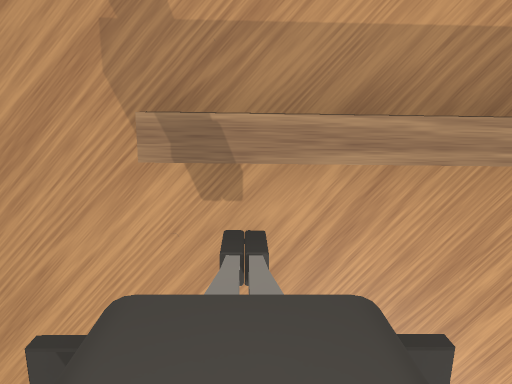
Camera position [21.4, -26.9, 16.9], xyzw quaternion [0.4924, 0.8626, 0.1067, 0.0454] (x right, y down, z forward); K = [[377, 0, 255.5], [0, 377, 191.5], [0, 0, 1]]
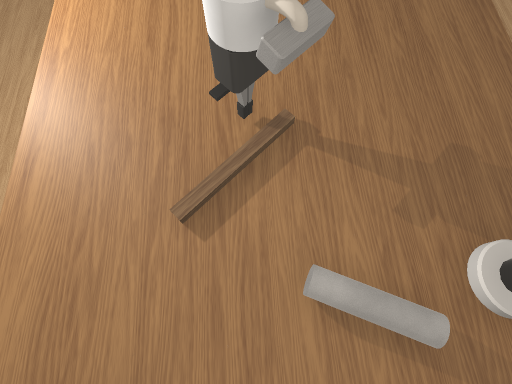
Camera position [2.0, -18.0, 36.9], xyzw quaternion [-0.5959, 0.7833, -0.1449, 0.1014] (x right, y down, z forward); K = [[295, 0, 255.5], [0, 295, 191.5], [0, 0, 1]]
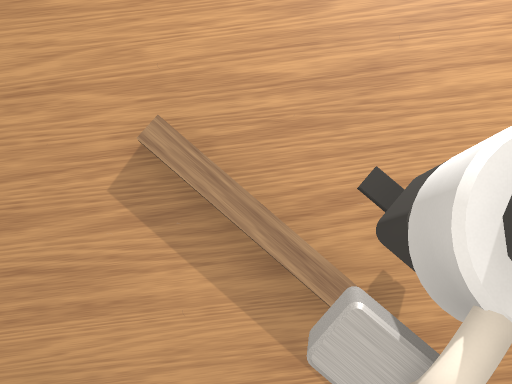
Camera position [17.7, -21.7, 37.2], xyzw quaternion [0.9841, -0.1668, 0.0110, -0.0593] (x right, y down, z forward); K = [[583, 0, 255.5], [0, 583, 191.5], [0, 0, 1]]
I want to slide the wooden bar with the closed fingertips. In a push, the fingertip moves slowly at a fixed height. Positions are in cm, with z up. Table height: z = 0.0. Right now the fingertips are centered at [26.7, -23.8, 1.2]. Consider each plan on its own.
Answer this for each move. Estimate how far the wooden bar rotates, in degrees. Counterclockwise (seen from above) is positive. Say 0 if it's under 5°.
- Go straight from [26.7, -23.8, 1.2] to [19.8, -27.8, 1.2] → -23
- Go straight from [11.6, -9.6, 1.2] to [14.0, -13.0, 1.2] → 0
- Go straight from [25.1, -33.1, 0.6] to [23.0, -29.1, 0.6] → 0
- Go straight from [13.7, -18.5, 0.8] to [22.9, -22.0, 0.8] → 0
